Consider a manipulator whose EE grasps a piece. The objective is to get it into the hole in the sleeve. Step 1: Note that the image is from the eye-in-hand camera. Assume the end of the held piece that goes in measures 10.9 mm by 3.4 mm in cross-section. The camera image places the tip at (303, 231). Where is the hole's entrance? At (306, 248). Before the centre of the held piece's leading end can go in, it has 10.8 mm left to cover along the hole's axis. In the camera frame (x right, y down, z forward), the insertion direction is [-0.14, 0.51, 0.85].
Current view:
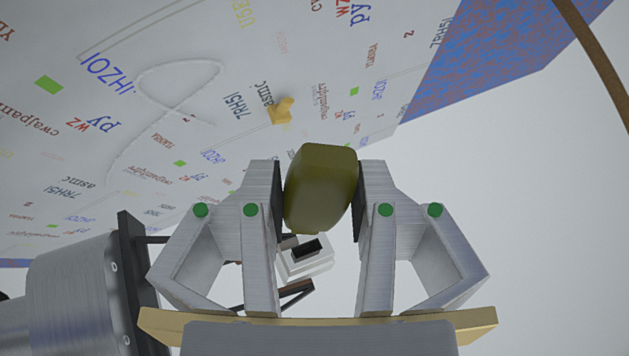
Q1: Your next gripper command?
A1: Swing the piece's back end 10 degrees towards the camera, pivoting on its tip. Twist it 23 degrees counterclockwise, as seen from its back end. Shift the piece 3.4 mm right and 2.4 mm towards the camera. Then push it straight in.
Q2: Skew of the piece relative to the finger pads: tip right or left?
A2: left
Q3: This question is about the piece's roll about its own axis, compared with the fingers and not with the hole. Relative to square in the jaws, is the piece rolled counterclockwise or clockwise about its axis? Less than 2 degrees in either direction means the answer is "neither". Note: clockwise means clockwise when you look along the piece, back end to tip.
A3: counterclockwise
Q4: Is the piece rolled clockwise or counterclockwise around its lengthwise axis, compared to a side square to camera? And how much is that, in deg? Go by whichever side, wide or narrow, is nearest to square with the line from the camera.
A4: 19 degrees counterclockwise
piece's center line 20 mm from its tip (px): (314, 202)
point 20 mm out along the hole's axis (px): (313, 230)
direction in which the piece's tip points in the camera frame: [-0.20, 0.64, 0.74]
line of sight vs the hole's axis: 20 degrees
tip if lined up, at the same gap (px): (310, 239)
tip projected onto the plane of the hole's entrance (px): (301, 240)
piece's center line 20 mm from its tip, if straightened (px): (310, 210)
